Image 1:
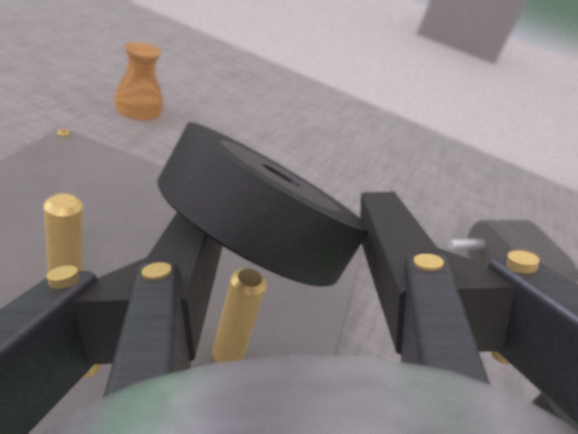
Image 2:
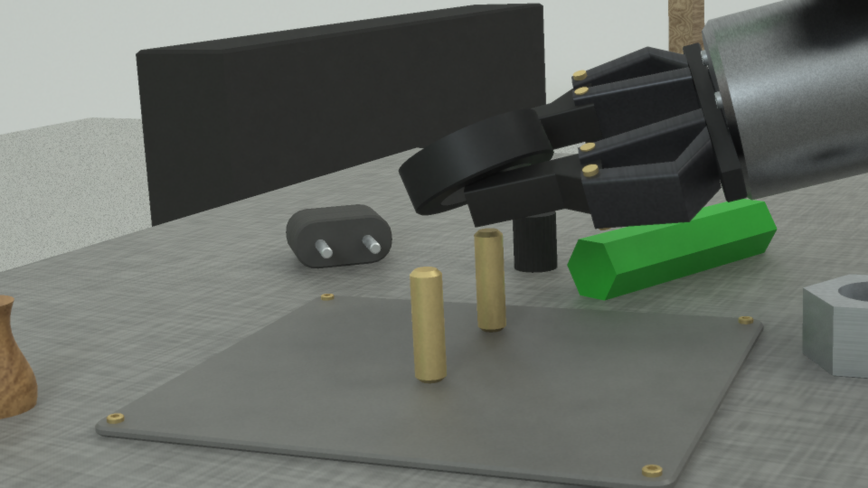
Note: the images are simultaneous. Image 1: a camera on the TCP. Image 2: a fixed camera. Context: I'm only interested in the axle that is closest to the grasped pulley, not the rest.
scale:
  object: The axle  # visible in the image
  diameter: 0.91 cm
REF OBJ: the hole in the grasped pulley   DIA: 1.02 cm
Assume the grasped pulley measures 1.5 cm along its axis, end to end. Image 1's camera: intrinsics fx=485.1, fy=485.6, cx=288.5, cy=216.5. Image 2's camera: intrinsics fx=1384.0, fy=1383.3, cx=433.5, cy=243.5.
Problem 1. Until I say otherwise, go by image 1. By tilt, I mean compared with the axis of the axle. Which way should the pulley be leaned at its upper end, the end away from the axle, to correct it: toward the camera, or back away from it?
Toward the camera
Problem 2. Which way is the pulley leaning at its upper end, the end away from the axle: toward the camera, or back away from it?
Back away from it
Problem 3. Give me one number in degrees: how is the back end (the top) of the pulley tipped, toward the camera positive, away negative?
-25°
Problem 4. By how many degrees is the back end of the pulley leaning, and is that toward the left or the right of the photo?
14°, toward the right.
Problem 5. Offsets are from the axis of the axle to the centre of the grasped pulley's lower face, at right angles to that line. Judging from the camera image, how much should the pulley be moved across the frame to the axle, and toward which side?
3 mm toward the right
